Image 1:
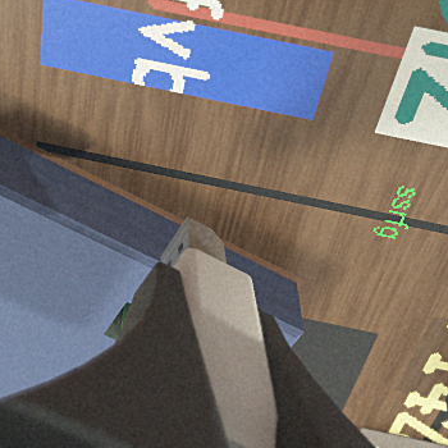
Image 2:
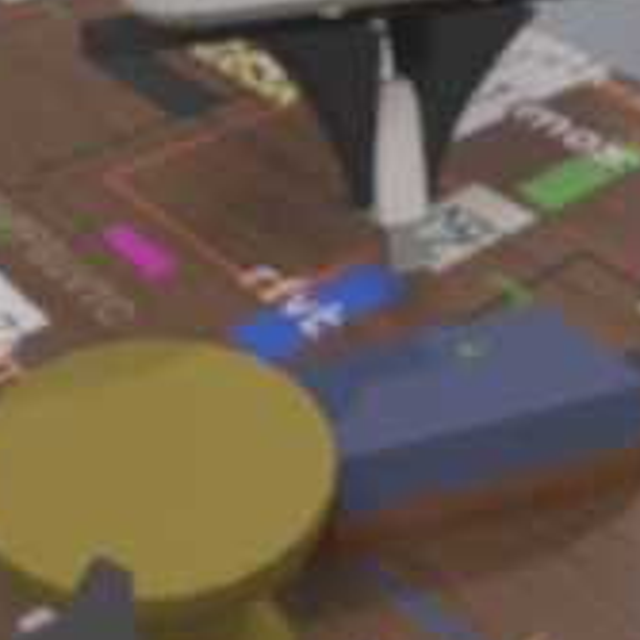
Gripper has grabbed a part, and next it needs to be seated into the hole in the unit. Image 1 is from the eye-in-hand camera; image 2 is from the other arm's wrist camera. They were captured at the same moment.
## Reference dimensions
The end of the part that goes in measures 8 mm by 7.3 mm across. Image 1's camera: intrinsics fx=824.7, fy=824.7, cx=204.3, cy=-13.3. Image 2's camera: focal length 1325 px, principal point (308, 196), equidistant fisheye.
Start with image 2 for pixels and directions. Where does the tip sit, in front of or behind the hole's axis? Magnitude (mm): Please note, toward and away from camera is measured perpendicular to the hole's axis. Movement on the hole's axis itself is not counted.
24 mm behind

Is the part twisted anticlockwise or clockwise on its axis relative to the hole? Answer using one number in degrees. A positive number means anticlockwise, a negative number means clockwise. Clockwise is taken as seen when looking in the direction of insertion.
0

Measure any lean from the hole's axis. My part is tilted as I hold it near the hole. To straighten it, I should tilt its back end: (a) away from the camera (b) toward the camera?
b

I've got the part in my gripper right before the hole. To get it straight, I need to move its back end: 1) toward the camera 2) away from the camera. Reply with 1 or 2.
1

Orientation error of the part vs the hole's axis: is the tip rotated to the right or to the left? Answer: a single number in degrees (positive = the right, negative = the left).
3

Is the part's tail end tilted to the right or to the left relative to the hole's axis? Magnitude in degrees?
3° left
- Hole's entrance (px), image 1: (134, 327)
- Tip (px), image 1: (194, 245)
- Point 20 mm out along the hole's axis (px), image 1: (124, 424)
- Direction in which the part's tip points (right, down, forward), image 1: [-0.06, -0.27, 0.96]
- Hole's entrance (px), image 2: (467, 347)
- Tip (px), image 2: (402, 269)
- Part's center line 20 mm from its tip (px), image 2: (393, 183)
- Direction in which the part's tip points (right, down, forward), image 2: [0.11, 0.97, 0.21]
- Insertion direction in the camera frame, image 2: [0.07, 0.95, 0.31]
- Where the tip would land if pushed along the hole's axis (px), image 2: (404, 307)
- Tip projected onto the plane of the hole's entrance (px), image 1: (194, 208)

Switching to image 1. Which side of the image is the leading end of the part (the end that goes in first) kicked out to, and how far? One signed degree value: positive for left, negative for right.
3°

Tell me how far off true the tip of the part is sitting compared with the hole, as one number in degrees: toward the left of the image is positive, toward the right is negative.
3°
